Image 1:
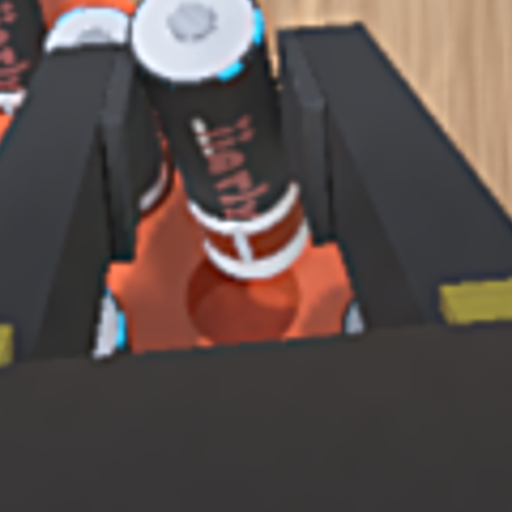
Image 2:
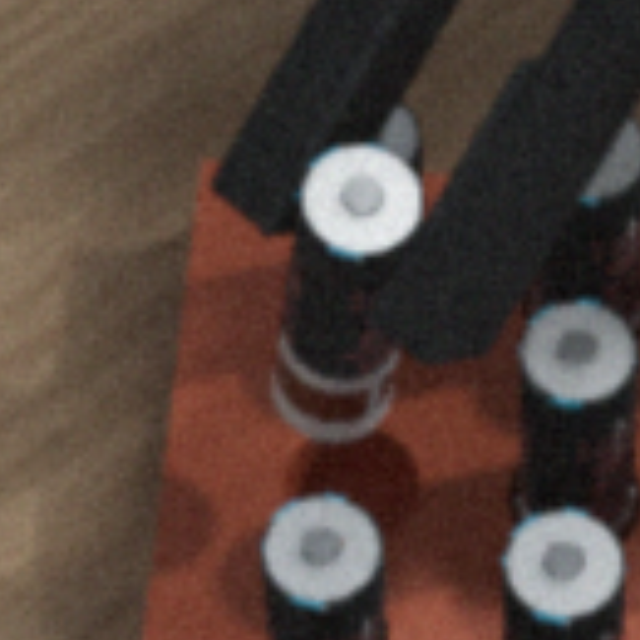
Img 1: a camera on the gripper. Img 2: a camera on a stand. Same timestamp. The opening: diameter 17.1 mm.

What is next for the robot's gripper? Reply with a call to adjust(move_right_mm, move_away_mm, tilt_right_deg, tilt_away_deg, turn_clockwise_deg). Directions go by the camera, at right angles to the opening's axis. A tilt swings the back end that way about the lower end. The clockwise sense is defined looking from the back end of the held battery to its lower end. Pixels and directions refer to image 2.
adjust(1.7, -1.6, -5, 4, 0)
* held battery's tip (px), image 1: (256, 228)
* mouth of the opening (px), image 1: (242, 296)
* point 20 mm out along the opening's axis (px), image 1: (239, 236)
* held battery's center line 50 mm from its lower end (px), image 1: (193, 25)
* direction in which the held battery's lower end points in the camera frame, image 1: [0.12, 0.59, 0.80]
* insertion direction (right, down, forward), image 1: [0.00, 0.61, 0.79]
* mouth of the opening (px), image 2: (351, 485)
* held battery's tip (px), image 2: (331, 388)
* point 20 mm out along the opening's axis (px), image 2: (347, 406)
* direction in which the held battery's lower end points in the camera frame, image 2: [-0.10, 0.53, 0.84]
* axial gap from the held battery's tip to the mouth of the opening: 21.7 mm
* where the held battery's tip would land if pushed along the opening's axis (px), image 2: (337, 474)
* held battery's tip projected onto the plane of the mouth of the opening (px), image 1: (258, 293)
